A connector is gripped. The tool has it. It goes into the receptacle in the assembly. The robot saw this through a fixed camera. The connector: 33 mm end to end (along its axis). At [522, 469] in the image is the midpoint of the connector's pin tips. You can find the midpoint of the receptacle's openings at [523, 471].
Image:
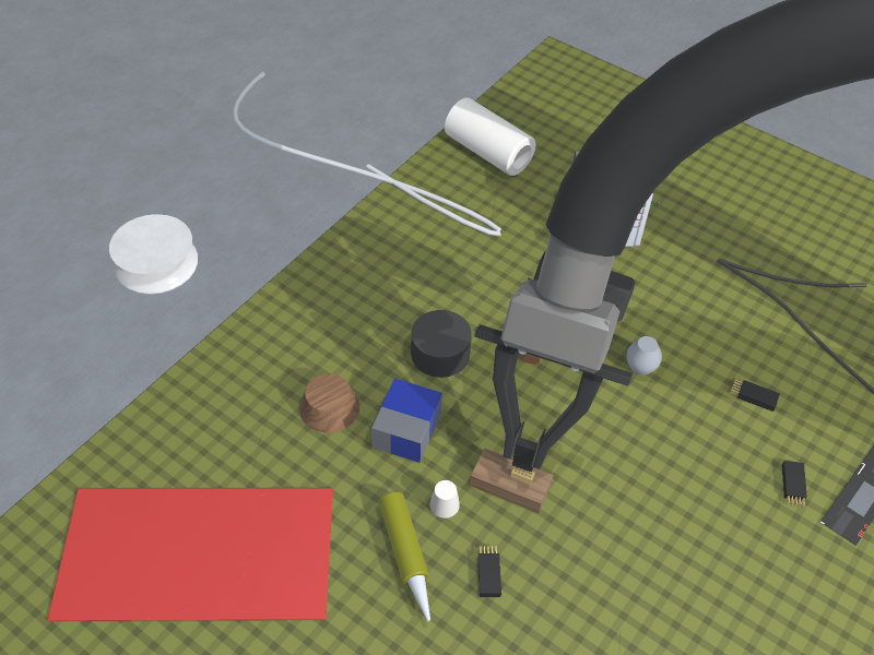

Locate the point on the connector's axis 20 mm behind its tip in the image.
[525, 454]

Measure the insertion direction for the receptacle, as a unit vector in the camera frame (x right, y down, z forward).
[-0.02, 0.62, 0.78]

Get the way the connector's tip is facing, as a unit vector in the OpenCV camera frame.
[-0.02, 0.62, 0.78]

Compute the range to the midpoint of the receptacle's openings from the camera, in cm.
69.5 cm

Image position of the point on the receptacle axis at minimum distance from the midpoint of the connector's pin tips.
[523, 470]

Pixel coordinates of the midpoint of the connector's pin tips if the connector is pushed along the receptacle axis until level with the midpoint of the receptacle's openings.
[522, 471]

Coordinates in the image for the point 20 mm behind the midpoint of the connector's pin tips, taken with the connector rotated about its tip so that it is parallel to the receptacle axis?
[525, 454]

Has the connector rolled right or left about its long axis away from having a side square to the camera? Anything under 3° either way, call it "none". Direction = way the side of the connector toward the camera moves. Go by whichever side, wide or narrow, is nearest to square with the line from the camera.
left

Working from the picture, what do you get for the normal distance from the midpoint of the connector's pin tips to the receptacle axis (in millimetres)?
0.8
